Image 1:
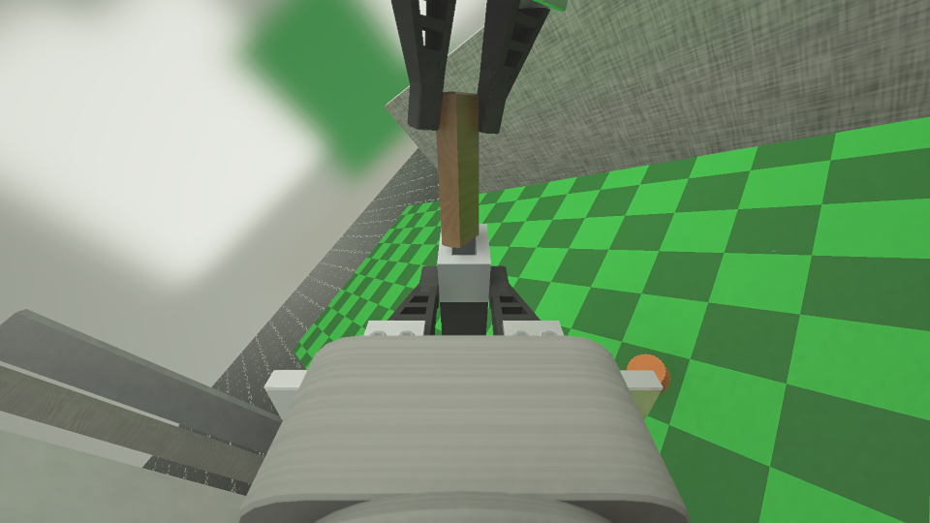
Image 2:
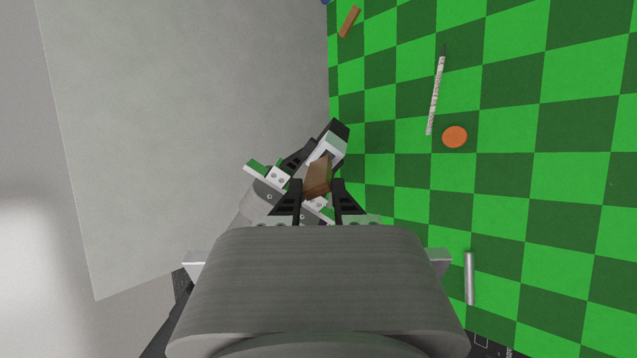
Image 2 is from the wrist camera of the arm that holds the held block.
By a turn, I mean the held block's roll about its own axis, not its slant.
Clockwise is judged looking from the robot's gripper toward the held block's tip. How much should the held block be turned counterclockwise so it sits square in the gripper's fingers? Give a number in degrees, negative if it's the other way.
-26

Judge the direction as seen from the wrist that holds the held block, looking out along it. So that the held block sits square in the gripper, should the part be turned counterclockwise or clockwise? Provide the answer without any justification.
Clockwise

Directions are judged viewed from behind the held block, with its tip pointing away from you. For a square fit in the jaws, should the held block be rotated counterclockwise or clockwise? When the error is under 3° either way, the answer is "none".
Clockwise

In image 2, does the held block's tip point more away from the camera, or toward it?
Away
